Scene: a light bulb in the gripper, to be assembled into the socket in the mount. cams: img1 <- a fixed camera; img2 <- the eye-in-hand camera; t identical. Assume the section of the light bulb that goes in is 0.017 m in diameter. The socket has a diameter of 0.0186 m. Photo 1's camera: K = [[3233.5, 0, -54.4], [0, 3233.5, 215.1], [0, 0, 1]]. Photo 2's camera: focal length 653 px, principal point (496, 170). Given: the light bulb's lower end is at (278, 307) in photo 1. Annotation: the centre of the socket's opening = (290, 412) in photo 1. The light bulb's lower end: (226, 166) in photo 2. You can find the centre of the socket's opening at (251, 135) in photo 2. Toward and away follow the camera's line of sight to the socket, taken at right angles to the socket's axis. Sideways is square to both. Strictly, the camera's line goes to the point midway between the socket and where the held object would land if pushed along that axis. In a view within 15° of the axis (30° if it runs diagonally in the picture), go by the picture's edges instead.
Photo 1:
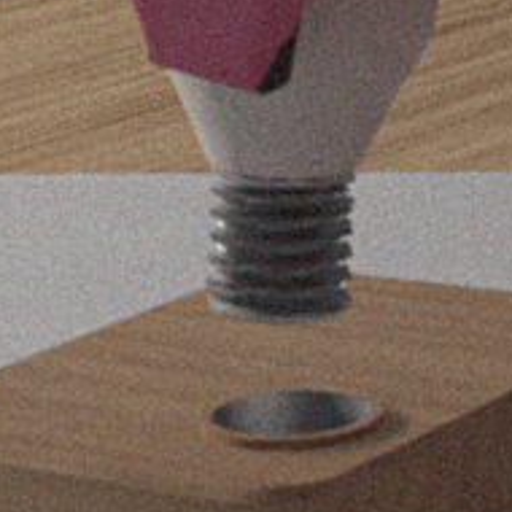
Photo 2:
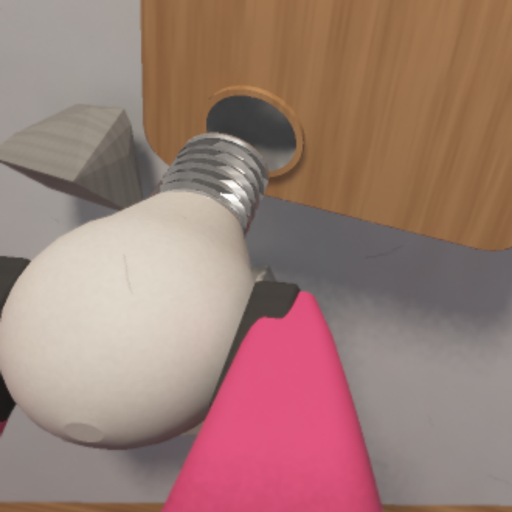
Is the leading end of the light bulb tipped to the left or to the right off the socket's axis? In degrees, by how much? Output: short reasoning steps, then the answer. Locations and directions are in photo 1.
Leading end at (278, 307)
20 mm back along its center line: (284, 137)
If it were straight, that would be at (267, 137)
The difference has a component of 16.8 px to the right
At about 8.86 px/mm, that's 16.8 / 8.86 = 1.9 mm
Its tail end leans asin(1.9 / 20) = 5° that way, so its leading end points to the left
Answer: 5° left
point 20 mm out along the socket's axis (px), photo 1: (280, 244)
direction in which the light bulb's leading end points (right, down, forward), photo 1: [-0.01, 0.98, 0.22]
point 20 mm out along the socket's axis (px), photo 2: (211, 192)
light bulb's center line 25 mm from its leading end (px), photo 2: (173, 264)
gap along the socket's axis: 12.5 mm
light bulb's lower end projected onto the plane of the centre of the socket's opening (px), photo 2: (250, 132)
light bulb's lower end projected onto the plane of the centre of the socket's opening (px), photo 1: (284, 412)
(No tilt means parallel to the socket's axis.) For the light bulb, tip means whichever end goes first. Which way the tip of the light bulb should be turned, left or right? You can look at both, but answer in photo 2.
It should be turned to the right.
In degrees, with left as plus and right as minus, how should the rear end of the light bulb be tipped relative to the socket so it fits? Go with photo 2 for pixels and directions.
+5°
